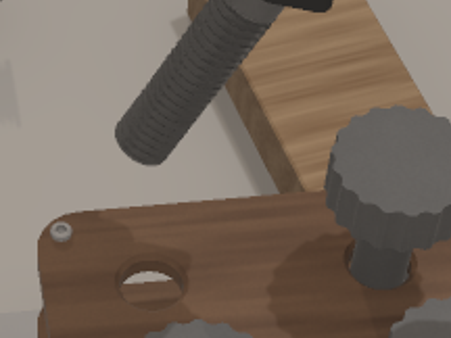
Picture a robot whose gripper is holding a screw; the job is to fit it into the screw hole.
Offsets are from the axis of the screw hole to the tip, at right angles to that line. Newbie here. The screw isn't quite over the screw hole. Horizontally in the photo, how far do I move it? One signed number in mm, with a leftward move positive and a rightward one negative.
-4.4 mm
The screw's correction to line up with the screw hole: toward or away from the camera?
Toward
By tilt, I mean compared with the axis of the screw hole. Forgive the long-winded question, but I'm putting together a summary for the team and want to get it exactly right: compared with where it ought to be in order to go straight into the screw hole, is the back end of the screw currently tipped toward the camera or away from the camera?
Away
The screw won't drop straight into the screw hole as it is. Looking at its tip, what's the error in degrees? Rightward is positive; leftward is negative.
-26°
